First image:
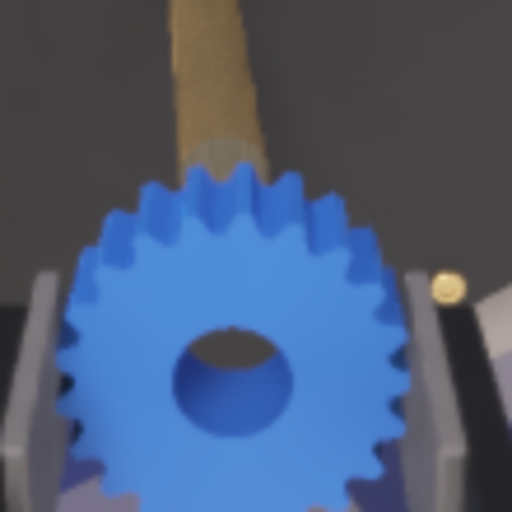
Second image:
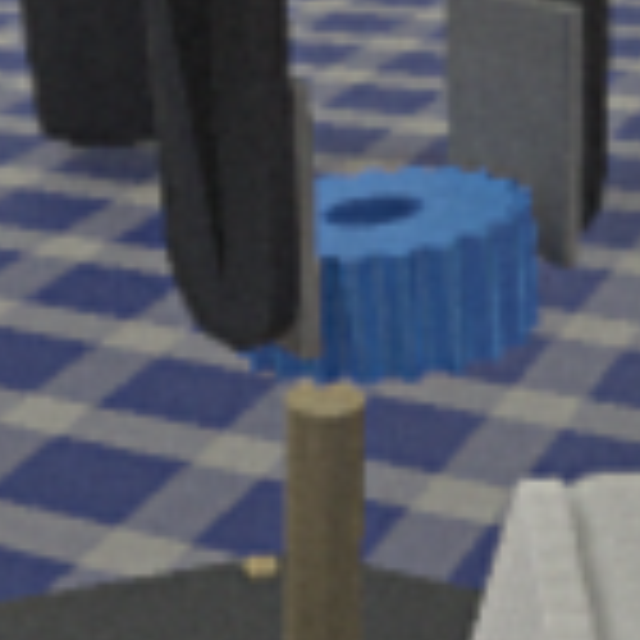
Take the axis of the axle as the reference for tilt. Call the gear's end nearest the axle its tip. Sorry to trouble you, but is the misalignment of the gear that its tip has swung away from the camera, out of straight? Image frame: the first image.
Yes
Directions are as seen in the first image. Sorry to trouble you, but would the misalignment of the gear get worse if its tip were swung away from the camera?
Yes
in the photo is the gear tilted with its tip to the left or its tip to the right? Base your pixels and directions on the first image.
right
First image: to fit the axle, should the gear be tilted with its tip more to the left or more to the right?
left
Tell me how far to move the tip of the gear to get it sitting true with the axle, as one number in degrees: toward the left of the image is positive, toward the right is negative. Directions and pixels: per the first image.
3°
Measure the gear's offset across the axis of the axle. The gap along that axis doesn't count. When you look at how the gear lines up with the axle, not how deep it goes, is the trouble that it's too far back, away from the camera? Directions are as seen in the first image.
Yes
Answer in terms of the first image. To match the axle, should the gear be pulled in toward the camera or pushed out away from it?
Pulled in
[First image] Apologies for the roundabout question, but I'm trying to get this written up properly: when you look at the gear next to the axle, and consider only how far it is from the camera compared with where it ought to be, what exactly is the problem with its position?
It's too far from the camera
